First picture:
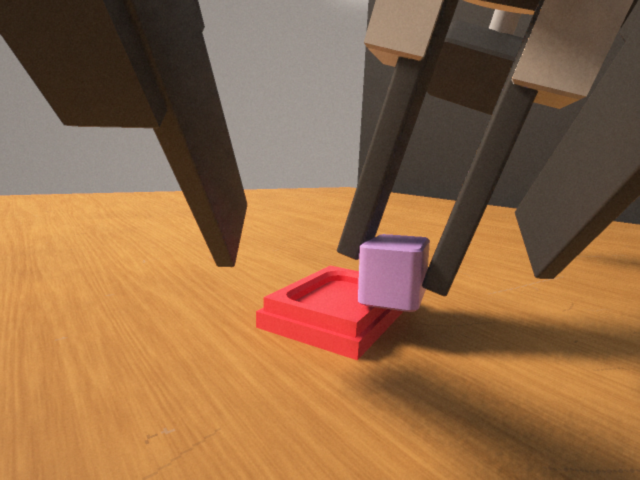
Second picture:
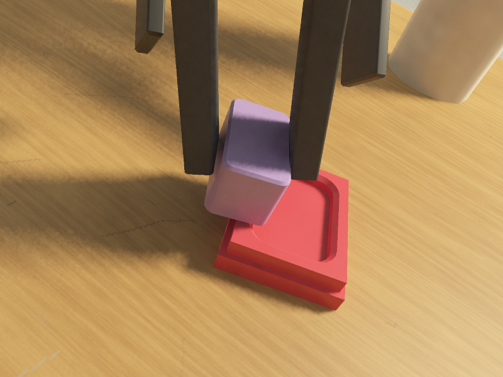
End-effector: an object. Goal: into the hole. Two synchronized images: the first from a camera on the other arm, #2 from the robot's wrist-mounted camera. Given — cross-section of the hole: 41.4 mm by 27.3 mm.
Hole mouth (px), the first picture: (340, 288)
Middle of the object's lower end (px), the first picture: (394, 295)
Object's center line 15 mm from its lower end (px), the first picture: (396, 257)
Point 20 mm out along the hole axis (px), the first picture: (343, 240)
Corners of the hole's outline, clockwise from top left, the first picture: (283, 296), (334, 270), (389, 281), (348, 313)
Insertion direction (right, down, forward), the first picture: [-0.04, 0.98, 0.22]
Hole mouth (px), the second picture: (298, 206)
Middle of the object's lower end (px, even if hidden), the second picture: (238, 182)
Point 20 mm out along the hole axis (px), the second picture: (321, 164)
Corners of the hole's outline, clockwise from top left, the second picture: (270, 158), (335, 183), (331, 263), (250, 234)
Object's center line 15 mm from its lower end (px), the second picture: (253, 151)
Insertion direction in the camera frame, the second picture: [-0.31, 0.69, 0.65]
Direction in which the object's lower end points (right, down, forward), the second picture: [-0.34, 0.64, 0.69]
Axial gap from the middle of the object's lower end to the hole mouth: 1.5 mm
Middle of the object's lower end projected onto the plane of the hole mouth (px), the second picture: (237, 185)
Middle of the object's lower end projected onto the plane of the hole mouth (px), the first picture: (394, 299)
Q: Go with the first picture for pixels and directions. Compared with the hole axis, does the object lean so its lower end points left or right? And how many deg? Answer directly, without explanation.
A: 1.4 deg right
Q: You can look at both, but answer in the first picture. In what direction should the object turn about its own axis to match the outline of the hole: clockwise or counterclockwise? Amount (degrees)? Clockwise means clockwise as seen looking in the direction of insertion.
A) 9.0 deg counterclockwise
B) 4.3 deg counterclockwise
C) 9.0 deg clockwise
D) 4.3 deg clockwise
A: C
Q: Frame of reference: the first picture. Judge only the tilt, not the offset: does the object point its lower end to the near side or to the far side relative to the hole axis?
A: Near side
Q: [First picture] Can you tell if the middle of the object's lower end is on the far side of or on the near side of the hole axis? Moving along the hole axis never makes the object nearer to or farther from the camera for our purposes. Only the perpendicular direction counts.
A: Near side
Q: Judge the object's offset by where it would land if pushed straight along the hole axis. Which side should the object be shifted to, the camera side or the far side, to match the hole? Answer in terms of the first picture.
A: The far side, 7.6 mm.
